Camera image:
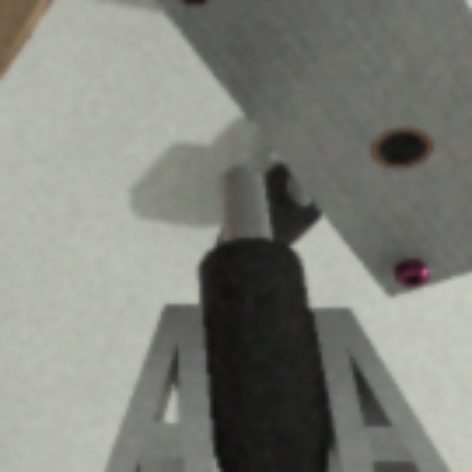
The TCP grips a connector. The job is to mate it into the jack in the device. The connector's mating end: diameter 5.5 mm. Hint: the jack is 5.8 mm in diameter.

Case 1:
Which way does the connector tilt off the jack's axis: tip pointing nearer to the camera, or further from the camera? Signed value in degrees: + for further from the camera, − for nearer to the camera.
1
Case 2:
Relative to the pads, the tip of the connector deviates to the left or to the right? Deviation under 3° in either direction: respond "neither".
neither
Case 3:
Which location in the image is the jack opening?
(401, 148)
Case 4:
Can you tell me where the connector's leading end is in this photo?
(239, 176)
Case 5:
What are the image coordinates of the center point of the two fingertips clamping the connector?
(255, 321)
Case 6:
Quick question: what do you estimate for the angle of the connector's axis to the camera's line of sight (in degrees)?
54°
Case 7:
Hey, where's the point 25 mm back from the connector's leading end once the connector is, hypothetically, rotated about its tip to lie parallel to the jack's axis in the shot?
(267, 423)
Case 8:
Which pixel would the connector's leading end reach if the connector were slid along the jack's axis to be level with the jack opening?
(237, 152)
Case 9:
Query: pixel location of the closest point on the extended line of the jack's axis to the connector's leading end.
(408, 172)
